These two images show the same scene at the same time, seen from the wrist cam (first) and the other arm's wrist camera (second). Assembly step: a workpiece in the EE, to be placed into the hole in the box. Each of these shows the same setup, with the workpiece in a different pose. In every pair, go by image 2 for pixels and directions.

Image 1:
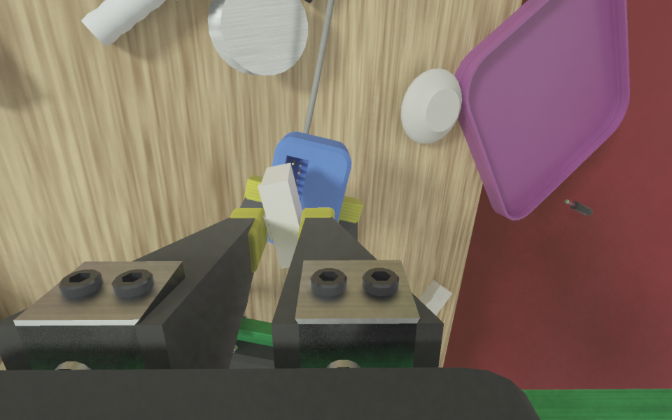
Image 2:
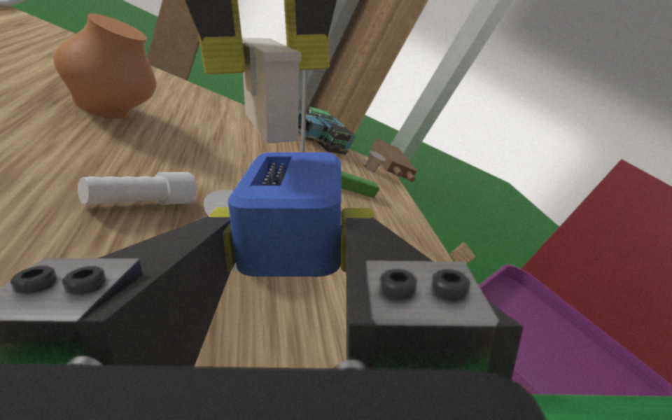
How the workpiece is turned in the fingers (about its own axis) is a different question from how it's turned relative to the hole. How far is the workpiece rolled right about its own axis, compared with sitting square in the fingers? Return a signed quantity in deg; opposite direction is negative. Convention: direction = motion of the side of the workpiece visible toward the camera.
11

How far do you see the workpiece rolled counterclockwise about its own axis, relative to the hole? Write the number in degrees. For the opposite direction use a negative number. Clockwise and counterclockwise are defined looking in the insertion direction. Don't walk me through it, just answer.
24

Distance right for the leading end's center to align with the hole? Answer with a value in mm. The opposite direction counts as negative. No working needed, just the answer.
0.0

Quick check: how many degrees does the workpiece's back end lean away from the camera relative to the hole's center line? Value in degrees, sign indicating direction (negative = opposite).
-5
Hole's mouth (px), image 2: (272, 169)

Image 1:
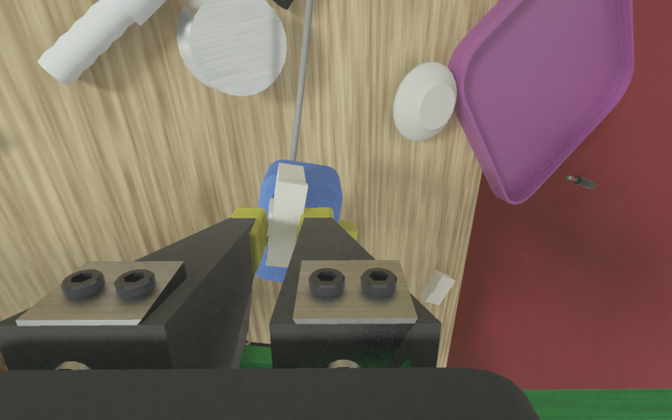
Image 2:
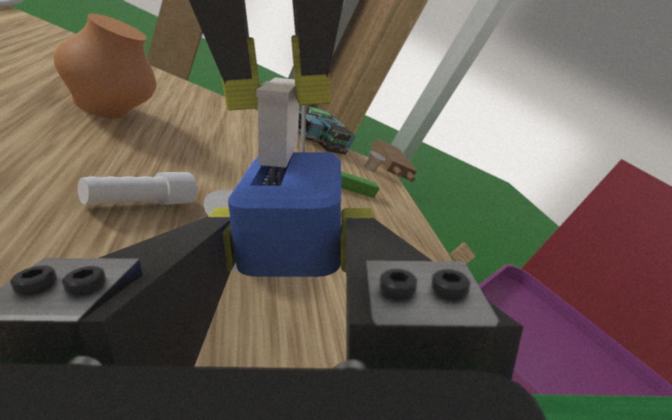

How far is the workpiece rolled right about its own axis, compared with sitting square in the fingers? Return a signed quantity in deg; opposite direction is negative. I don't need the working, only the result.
-11

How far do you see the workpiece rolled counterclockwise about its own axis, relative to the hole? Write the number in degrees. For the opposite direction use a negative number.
-2

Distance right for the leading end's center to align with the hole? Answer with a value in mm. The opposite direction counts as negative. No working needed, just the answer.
-2.5

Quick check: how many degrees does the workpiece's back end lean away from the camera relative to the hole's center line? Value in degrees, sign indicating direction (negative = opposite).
-1
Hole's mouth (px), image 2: (272, 169)

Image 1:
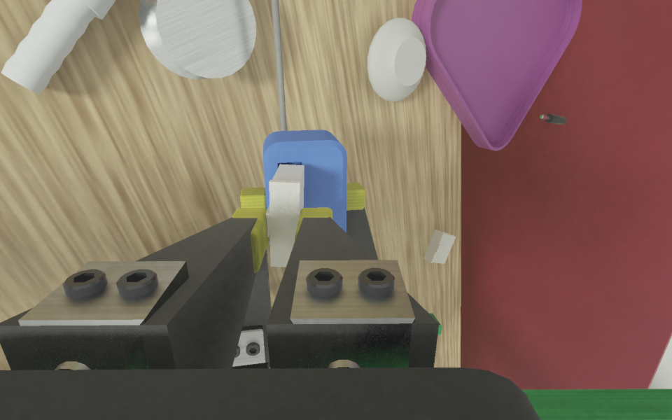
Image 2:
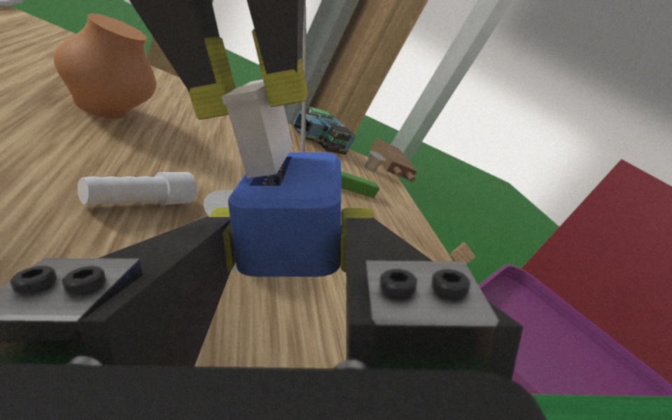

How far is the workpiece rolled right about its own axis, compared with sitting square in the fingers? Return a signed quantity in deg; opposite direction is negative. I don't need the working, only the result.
-3

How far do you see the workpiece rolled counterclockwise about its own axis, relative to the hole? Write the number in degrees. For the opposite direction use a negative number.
-3

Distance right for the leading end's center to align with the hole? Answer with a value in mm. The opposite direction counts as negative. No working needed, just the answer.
0.0

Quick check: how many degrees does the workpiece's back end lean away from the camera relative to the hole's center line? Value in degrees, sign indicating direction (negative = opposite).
2
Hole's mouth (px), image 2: (272, 169)
